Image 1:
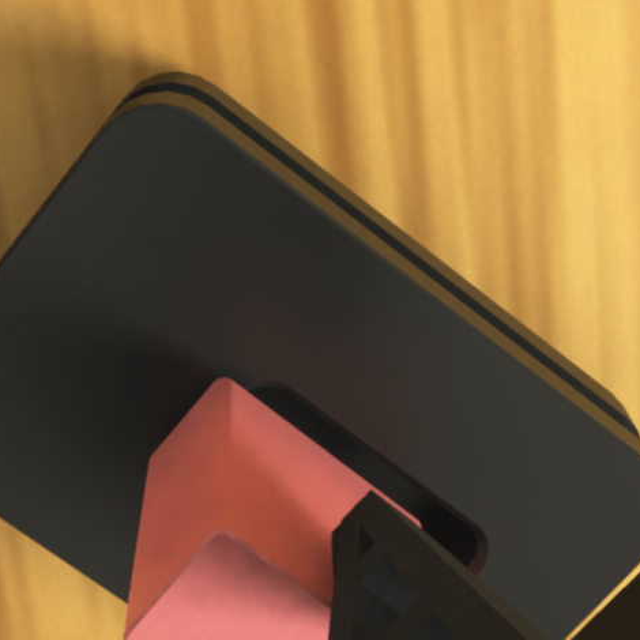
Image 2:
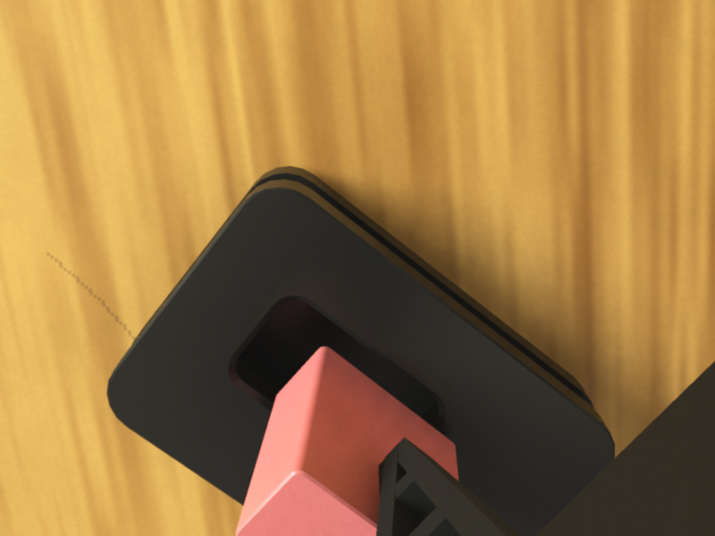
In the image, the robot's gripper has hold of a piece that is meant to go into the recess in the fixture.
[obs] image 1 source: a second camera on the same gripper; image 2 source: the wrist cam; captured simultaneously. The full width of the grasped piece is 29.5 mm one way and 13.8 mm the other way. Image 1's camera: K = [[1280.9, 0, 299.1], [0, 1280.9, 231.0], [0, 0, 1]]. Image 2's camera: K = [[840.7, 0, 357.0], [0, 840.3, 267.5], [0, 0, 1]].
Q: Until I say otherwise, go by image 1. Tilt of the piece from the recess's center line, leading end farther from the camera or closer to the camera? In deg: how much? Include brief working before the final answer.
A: If it were straight, the piece would be seen about 28° from end-on
It's seen about 25° from end-on
Its rear end leans 28 - 25 = 3° closer to the camera, so its leading end points farther from the camera
Final answer: 3 degrees farther
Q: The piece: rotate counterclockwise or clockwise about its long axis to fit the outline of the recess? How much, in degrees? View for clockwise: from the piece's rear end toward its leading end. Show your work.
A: Across its leading end, its midline runs from [182, 417] to [386, 568]
Matched to the recess, that would run from [181, 419] to [387, 566]
So it's rolled about 1° clockwise
Final answer: 1 degree counterclockwise
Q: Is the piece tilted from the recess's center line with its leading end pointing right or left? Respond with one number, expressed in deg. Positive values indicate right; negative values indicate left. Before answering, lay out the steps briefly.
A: Leading end at [286, 494]
20 mm back along its center line: [295, 583]
If it were straight, that would be at [284, 594]
The difference has a component of 11.2 px right
At about 10.29 px/mm, that's 11.2 / 10.29 = 1.1 mm
Its rear end leans asin(1.1 / 20) = 3° that way, so its leading end points left
Final answer: -3
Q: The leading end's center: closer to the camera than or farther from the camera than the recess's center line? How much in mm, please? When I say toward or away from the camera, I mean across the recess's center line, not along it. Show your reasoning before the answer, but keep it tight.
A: Image 1: leading end at [286, 494], recess at [328, 519]
Image 2: leading end at [366, 422], recess at [337, 391]
Let g be the gap along the axis, d the offset away from image 1's camera, and s the offset to the right in image 1
s ≈ -4.8 mm
In image 1 it looks -2.9 mm out along the axis: 0.49 g + 0.87 d + 0.03 s = -2.9
In image 2 it looks 4.9 mm out along the axis: 0.42 g - 0.9 d + 0.06 s = 4.9
Solving: g = 2.5 mm, d = -4.6 mm
Final answer: 4.6 mm closer
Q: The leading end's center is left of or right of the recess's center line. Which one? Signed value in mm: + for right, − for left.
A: -4.8
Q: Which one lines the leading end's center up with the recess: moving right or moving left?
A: right
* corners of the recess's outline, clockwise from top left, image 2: [290, 293], [447, 409], [381, 482], [226, 372]
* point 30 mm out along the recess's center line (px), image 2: [332, 485]
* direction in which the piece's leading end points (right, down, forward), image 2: [0.05, -0.34, 0.94]
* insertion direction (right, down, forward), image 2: [0.00, -0.29, 0.96]
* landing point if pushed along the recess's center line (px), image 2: [366, 415]
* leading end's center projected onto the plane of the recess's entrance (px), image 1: [286, 484]
